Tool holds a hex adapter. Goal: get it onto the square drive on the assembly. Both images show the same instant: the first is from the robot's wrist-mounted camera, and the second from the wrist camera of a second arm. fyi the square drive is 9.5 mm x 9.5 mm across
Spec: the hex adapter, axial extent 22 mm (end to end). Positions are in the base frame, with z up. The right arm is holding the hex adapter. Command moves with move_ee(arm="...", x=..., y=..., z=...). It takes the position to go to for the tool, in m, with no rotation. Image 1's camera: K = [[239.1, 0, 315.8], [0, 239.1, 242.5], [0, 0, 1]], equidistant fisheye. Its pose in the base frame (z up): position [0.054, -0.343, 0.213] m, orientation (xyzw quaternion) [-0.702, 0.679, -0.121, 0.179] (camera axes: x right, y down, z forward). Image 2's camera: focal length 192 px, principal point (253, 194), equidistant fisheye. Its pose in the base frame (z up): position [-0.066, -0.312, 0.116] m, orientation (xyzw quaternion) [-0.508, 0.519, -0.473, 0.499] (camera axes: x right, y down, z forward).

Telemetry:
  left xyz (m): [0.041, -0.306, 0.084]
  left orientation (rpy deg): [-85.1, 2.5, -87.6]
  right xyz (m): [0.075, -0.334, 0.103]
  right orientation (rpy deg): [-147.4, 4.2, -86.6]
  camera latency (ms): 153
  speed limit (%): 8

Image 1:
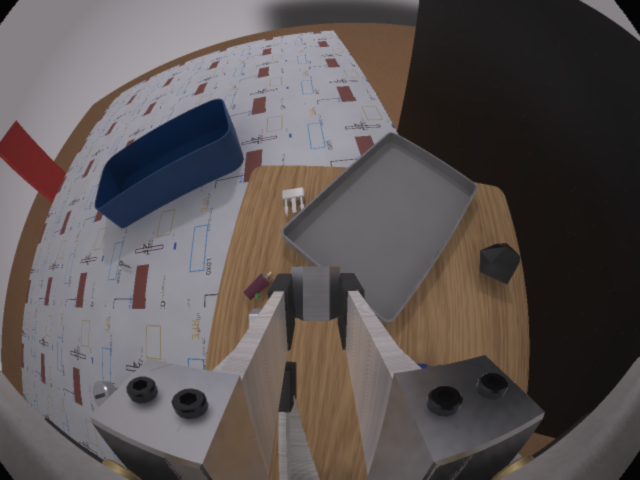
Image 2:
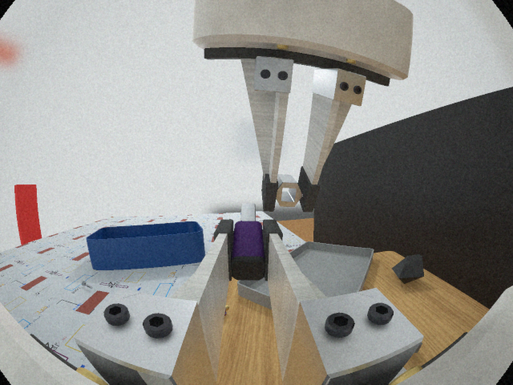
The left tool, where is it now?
[0.041, -0.306, 0.084]

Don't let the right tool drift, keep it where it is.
move_ee(arm="right", x=0.075, y=-0.334, z=0.103)

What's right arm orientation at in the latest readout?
[-147.4, 4.2, -86.6]

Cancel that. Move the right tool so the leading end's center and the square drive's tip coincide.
move_ee(arm="right", x=0.077, y=-0.305, z=0.094)
